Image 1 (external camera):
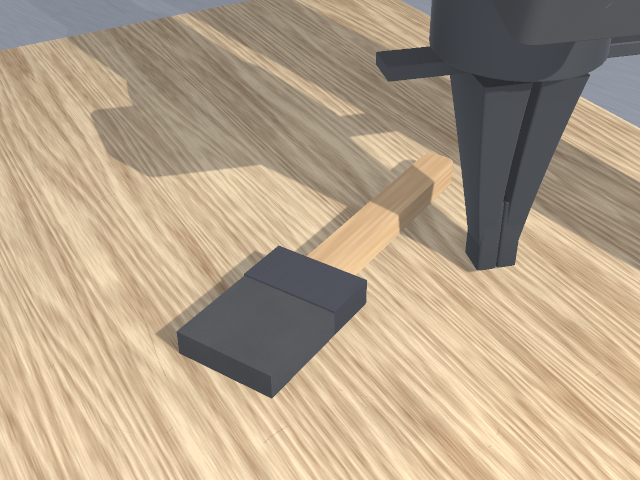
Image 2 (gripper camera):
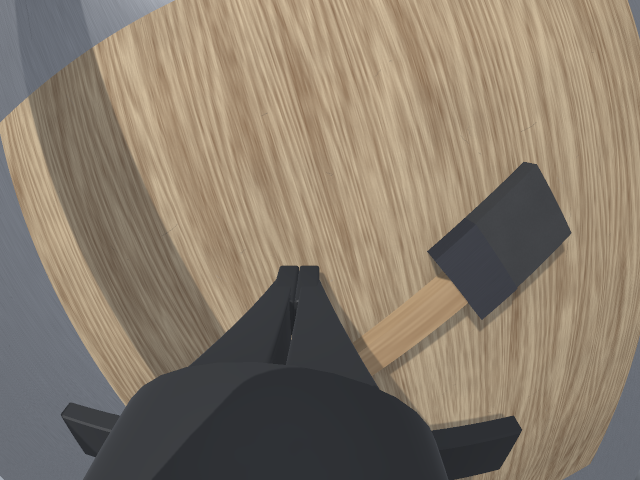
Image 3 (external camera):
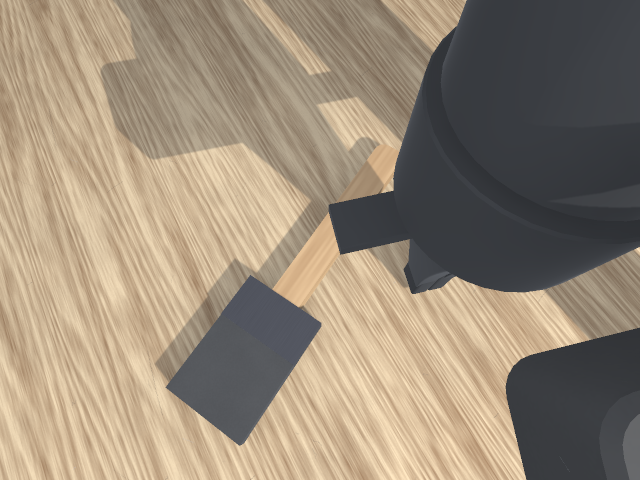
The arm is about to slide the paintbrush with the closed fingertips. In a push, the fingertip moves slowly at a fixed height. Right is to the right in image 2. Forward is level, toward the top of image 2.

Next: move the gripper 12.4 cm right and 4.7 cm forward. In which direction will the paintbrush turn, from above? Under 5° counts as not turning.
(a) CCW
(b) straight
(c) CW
c

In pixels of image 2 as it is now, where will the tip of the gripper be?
[537, 191]

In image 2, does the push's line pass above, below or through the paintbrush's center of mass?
Above it

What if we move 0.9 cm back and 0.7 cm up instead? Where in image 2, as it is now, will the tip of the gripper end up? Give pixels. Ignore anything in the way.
[299, 304]
